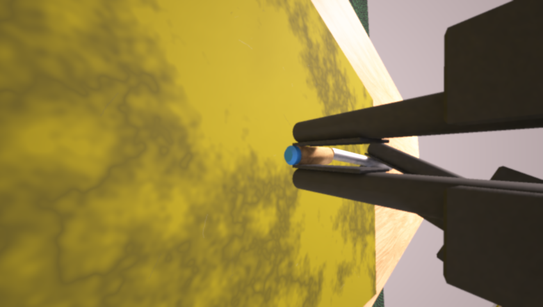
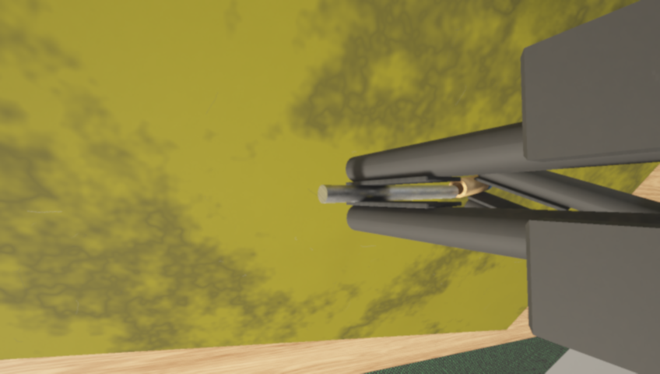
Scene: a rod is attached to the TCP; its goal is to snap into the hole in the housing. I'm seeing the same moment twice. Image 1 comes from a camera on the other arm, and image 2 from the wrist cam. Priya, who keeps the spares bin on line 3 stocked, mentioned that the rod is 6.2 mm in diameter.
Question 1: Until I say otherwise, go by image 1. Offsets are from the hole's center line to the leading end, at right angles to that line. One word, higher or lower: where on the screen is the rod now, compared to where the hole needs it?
higher
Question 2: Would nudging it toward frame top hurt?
Yes
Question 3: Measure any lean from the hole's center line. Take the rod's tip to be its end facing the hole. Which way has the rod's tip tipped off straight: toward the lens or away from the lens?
Toward the lens, by 3°.
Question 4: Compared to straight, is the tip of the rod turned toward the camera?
Yes
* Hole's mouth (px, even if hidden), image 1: (326, 155)
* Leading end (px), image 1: (329, 153)
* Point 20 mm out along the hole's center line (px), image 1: (349, 156)
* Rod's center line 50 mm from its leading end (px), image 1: (374, 163)
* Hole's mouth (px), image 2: (457, 188)
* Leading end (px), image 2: (452, 191)
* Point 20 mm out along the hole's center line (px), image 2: (431, 194)
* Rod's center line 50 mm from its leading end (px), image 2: (374, 193)
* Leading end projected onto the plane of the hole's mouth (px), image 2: (455, 190)
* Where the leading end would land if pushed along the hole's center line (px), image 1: (326, 153)
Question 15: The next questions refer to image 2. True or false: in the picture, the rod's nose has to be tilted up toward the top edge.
True
